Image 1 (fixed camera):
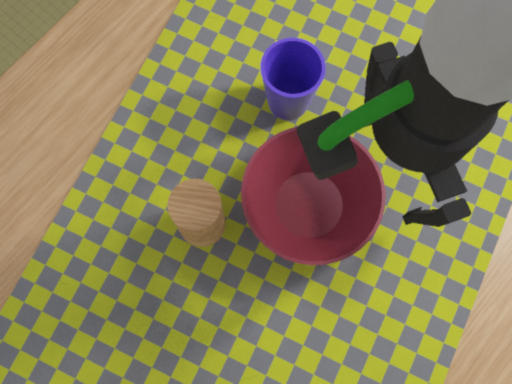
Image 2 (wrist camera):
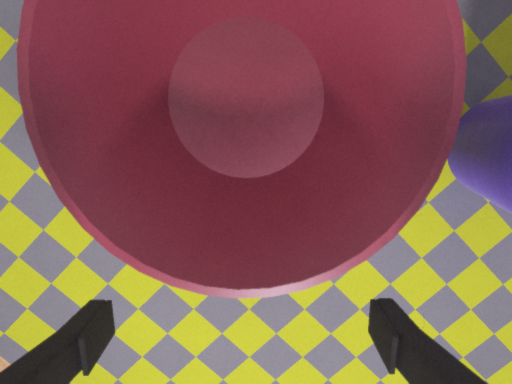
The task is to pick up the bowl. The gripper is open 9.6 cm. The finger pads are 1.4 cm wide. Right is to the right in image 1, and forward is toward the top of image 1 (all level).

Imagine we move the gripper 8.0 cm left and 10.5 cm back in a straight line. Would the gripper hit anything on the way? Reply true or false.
true
